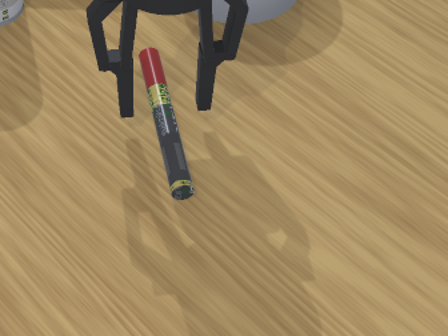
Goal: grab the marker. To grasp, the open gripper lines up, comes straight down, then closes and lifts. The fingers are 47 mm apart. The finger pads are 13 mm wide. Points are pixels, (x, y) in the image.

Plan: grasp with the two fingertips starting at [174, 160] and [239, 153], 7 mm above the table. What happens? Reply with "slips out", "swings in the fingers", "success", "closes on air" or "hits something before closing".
hits something before closing
